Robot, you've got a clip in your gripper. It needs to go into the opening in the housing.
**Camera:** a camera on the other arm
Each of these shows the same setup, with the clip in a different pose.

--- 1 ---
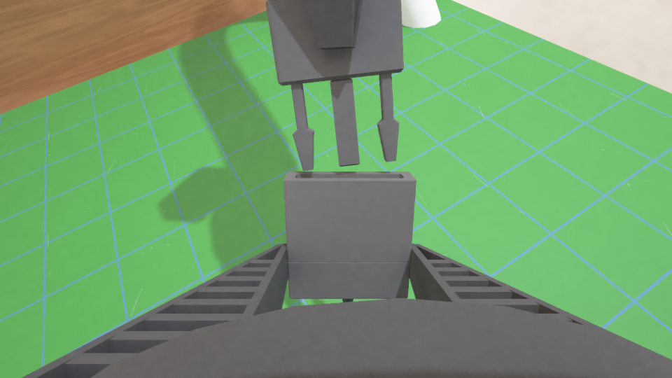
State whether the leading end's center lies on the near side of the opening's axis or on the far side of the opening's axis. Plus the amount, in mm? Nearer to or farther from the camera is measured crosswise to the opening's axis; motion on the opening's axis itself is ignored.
far side, 2.9 mm
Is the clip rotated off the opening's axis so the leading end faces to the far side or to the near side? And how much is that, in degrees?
far side, 1°
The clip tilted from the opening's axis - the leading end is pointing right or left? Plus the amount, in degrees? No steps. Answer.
right, 6°

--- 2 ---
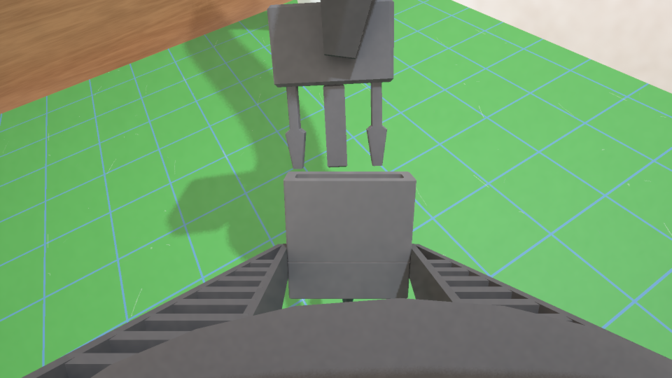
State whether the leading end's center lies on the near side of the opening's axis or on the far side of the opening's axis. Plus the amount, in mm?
far side, 7.8 mm
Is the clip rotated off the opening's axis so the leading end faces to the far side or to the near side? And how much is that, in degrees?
0°
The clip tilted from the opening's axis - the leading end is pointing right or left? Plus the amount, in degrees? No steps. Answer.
right, 3°
